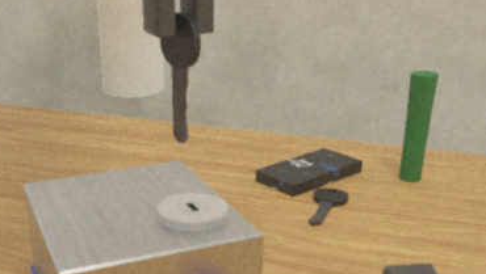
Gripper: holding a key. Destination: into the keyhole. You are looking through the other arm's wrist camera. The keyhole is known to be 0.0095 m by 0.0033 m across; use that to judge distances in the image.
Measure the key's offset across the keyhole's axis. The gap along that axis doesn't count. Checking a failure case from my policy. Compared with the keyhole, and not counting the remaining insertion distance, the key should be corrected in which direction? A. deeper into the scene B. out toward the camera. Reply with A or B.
B
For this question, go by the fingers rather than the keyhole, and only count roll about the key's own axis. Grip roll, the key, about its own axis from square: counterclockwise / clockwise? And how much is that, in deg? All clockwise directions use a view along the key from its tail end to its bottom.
Unclear from this view: somewhere between 10° counterclockwise and 42° counterclockwise. I'd look again from closer, or from another side.
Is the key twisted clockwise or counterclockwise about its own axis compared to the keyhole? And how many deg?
Can't tell exactly from this view: somewhere between 7° clockwise and 25° counterclockwise. I'd look again from closer, or from another side.
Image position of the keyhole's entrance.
(192, 207)
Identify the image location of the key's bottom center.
(181, 142)
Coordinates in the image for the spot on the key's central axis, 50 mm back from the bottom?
(179, 29)
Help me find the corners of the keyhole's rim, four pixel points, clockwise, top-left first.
(185, 203), (191, 202), (199, 210), (193, 211)
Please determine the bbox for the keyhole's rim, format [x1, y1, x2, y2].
[185, 202, 199, 211]
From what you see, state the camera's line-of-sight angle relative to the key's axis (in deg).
71°
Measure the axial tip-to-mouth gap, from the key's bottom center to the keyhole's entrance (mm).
26.2 mm
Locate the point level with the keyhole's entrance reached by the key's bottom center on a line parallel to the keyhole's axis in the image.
(182, 195)
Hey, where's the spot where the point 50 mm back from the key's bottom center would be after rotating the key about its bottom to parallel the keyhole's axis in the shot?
(179, 29)
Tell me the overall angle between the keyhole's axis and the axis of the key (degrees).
0°
